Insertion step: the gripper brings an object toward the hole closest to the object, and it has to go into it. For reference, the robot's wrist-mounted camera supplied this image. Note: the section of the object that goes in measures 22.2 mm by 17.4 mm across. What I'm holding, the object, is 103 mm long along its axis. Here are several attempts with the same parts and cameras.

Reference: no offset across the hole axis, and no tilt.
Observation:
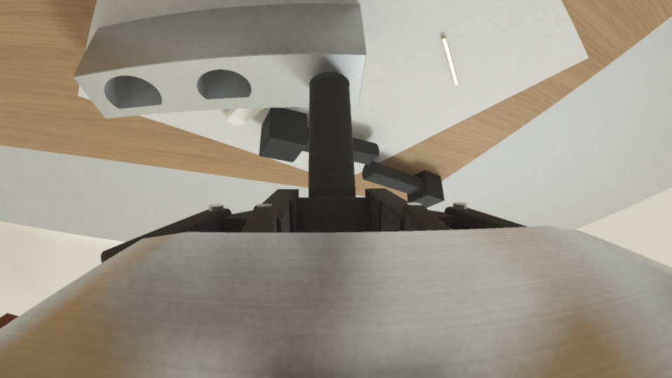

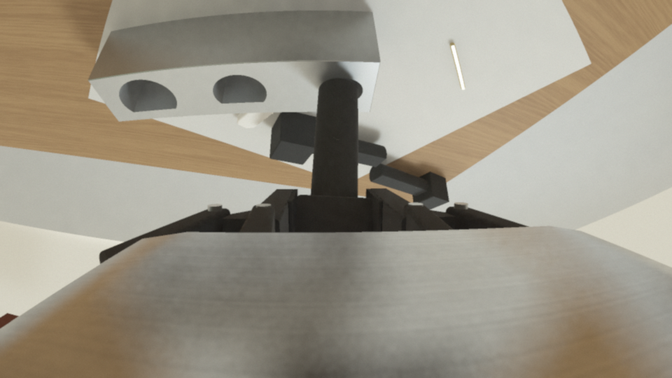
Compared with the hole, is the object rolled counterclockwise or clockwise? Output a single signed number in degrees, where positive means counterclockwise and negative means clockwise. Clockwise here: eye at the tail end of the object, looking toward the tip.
0
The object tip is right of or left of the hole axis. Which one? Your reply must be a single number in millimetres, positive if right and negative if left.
-2.8
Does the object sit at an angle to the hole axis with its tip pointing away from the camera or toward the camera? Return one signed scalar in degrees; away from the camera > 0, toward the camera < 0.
2
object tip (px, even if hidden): [338, 90]
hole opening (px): [343, 91]
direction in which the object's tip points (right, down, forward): [0.04, -0.91, 0.41]
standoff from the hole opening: 3.1 mm

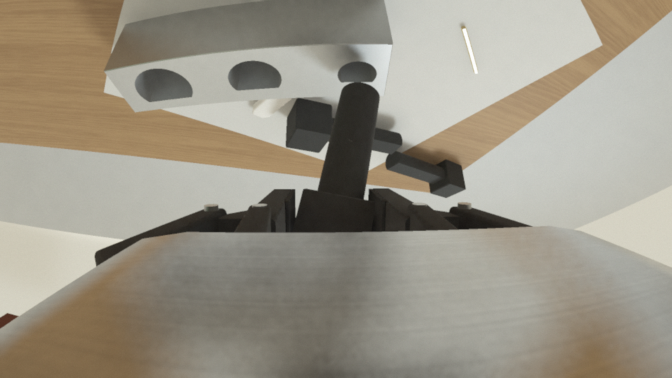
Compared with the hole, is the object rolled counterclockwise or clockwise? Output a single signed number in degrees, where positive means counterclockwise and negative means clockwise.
-3
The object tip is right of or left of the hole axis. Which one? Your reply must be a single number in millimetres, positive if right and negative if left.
0.9
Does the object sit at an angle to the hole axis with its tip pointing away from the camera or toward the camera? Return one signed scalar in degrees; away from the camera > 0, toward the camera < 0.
5
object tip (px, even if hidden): [360, 95]
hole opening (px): [357, 74]
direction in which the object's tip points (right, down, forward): [0.19, -0.88, 0.43]
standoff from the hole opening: 13.4 mm

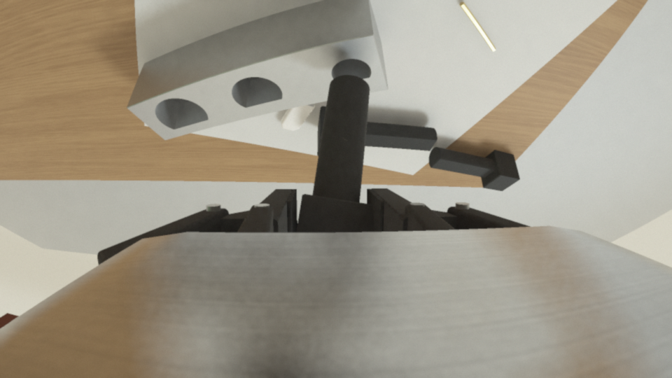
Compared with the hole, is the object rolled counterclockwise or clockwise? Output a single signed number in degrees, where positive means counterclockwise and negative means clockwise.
-24
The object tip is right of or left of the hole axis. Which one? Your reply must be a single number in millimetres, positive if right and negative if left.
-1.3
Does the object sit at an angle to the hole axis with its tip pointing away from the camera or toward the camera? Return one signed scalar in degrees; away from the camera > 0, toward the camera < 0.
-3
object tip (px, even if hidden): [349, 86]
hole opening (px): [351, 73]
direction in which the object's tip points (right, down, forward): [0.12, -0.93, 0.35]
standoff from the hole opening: 12.1 mm

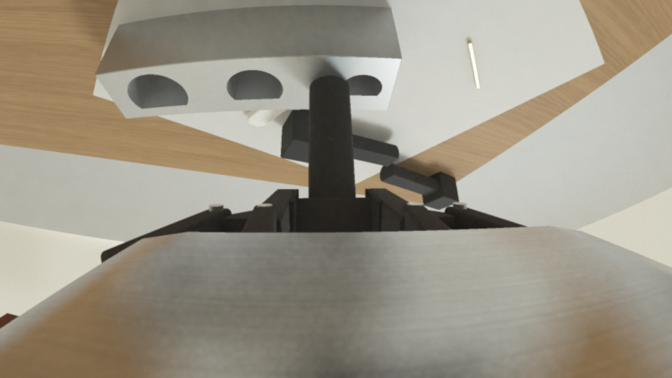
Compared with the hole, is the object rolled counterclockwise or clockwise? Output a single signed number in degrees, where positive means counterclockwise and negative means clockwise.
0
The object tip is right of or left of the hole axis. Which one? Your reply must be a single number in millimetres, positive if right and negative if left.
-18.1
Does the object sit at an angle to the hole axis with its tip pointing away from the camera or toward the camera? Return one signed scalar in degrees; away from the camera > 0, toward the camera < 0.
-1
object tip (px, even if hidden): [329, 87]
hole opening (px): [362, 88]
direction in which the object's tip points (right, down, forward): [-0.02, -0.93, 0.37]
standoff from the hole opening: 0.5 mm
